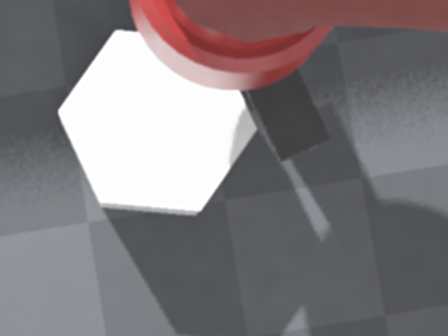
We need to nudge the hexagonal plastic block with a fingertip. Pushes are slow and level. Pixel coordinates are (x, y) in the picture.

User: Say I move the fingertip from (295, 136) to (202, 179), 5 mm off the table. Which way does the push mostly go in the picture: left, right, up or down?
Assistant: left

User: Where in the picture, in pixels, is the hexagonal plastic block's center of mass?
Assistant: (156, 125)

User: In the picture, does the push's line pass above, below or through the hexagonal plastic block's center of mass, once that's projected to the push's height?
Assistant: Below it

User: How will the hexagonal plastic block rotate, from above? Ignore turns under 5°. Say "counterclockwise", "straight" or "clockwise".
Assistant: clockwise
